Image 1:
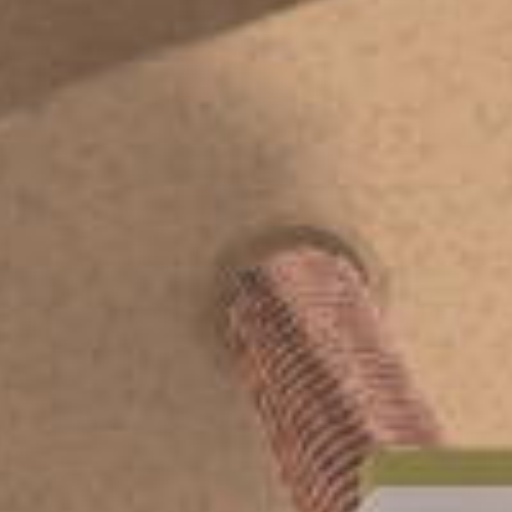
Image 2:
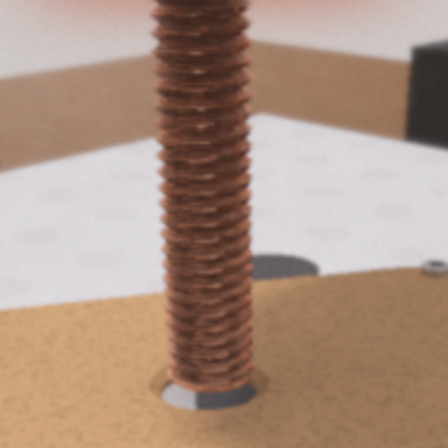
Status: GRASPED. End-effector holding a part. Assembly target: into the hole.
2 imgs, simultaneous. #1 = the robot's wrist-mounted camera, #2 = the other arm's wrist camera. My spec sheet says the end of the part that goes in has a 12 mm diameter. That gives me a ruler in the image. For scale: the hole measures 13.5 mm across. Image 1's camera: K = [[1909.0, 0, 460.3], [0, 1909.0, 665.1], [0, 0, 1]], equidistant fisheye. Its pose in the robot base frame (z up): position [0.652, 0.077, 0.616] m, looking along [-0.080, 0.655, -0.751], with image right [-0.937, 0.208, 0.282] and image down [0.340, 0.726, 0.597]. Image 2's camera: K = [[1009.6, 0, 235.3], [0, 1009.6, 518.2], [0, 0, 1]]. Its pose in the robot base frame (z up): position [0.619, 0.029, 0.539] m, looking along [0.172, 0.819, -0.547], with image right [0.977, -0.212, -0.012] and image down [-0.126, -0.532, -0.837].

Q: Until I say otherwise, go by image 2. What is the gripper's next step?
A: It's lined up and straight, so slide it straight in.
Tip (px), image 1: (294, 310)
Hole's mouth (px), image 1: (293, 305)
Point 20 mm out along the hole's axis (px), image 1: (350, 425)
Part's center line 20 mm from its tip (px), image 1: (351, 432)
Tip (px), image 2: (210, 374)
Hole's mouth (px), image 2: (209, 382)
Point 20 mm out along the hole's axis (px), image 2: (205, 239)
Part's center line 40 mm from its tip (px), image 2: (201, 57)
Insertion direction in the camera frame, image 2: [0.01, 0.84, 0.55]
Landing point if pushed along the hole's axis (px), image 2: (210, 383)
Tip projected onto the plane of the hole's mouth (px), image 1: (291, 303)
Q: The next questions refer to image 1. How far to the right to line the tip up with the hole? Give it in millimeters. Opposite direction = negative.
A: 0.1
